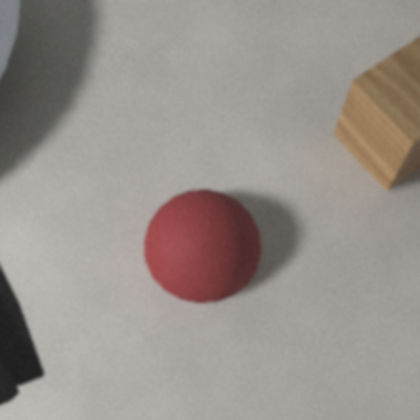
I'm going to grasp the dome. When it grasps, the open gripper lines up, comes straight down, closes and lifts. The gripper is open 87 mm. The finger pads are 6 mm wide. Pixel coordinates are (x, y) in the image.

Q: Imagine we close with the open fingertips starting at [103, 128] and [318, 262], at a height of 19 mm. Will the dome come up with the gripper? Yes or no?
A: No
